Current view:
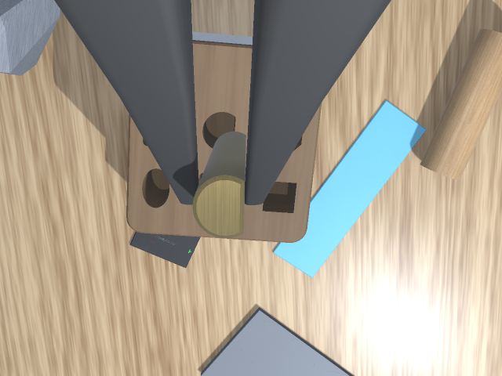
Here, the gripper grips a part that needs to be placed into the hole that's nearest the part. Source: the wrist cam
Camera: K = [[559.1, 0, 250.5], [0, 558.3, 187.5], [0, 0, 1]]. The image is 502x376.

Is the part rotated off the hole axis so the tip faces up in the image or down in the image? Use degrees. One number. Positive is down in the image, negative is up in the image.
2.0
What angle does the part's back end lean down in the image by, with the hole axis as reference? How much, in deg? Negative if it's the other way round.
-2.0
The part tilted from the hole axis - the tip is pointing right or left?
Right
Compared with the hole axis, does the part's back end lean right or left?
Left
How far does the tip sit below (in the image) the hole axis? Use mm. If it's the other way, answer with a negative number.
0.4
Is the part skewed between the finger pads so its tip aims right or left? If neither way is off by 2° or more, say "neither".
Right
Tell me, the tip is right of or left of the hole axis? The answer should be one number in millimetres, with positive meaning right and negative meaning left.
4.4
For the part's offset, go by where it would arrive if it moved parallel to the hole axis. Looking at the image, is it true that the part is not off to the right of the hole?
No
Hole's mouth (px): (222, 131)
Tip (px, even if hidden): (234, 151)
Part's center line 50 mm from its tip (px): (228, 187)
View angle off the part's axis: 9.7°
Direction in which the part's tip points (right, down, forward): [0.00, -0.23, 0.97]
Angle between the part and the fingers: 50.6°
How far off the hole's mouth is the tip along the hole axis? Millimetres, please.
Can't tell exactly when looking along the axis: probably 30 to 53 mm. A side view would settle it.
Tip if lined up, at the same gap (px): (220, 150)
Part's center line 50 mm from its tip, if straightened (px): (234, 194)
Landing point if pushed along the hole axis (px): (233, 132)
